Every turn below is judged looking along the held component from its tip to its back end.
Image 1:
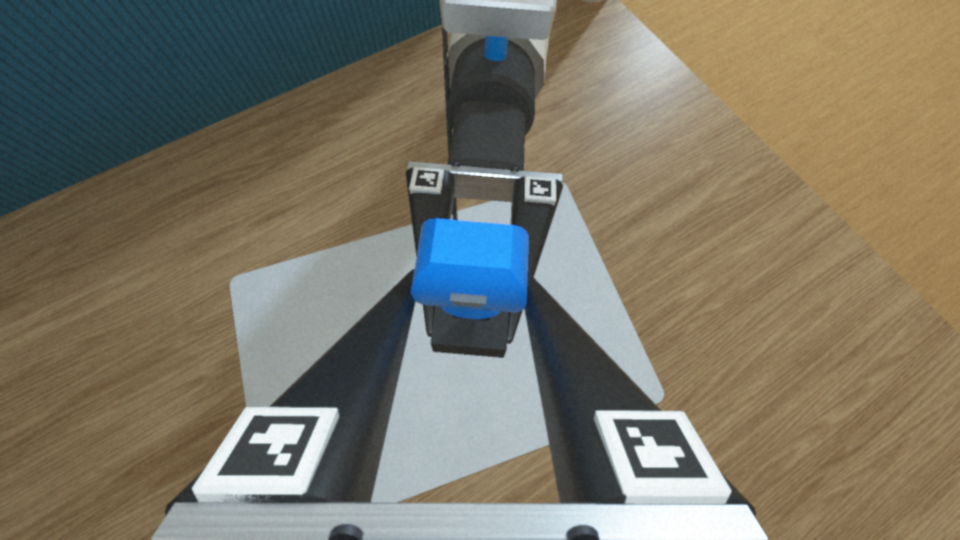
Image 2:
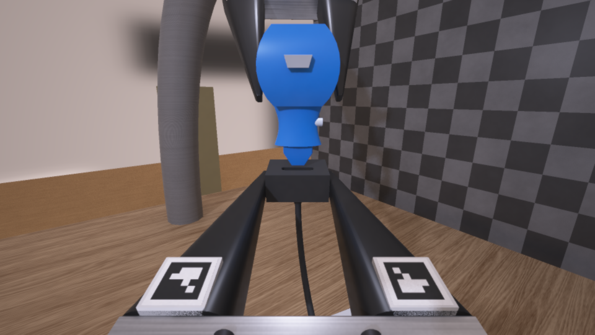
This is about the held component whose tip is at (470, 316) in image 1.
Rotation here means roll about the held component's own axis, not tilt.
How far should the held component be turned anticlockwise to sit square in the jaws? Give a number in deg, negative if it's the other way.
-4

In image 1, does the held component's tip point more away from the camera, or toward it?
away

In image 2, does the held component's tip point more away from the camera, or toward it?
away
